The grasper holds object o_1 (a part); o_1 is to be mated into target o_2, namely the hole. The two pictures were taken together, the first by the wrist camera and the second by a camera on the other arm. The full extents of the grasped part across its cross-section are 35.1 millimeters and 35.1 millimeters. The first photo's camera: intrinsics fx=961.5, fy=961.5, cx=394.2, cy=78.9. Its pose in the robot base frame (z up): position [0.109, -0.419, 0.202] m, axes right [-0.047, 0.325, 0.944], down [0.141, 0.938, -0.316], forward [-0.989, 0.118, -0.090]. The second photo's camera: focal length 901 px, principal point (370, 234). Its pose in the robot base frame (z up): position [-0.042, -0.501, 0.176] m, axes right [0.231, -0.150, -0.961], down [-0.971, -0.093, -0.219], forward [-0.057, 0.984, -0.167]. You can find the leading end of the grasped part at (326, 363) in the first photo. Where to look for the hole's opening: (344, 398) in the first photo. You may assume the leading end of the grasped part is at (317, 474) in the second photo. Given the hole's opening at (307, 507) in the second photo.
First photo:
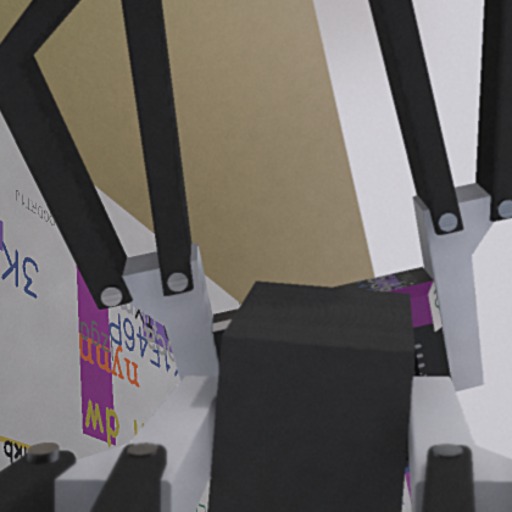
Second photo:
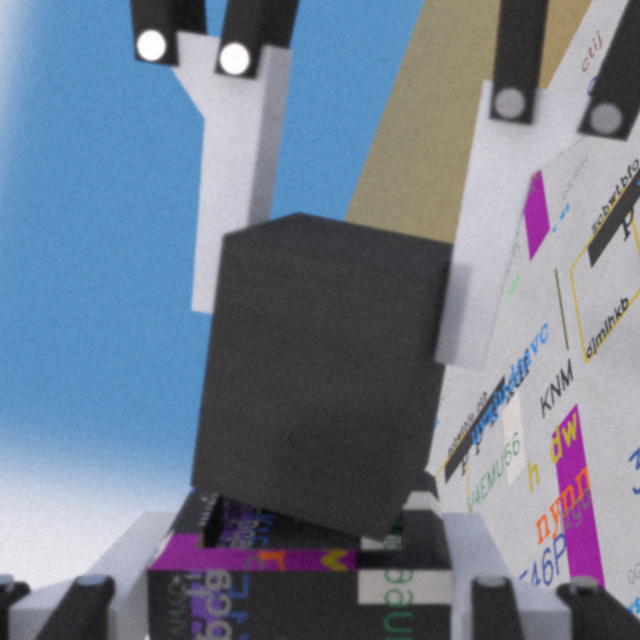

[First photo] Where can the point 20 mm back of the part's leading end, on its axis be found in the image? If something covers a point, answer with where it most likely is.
(320, 393)
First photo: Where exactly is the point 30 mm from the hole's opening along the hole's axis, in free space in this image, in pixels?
(361, 453)
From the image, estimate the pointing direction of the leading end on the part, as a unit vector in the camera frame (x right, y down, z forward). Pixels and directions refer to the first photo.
[-0.01, -0.01, 1.00]
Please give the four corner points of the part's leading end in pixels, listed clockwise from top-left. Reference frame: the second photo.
(189, 487), (267, 421), (428, 464), (382, 543)
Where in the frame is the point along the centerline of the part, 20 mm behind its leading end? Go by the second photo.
(333, 373)
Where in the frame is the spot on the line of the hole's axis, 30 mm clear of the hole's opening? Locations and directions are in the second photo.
(306, 362)
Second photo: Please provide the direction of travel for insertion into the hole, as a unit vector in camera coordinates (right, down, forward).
[0.00, 1.00, 0.09]
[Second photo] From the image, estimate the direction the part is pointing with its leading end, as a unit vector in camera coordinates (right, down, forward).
[-0.16, 0.97, 0.17]
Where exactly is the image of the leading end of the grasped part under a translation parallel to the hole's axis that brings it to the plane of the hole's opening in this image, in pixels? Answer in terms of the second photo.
(318, 537)
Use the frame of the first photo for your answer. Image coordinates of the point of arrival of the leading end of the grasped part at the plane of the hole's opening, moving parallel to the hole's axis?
(321, 345)
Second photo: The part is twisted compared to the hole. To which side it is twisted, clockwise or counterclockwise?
Clockwise
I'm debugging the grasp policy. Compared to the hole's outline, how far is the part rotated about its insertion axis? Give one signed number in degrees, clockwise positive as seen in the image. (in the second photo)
15°
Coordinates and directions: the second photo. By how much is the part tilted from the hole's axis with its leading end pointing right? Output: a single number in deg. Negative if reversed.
-9
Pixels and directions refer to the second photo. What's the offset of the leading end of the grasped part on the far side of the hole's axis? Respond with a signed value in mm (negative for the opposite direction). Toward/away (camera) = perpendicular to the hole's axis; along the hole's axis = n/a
-14.3
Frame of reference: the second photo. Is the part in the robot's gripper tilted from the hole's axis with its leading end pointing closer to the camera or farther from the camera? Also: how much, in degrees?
5° farther
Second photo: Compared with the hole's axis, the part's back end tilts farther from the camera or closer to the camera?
Closer
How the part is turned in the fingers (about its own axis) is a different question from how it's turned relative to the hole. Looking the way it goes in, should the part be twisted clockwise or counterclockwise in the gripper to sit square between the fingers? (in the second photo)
It should be twisted counterclockwise in the gripper.
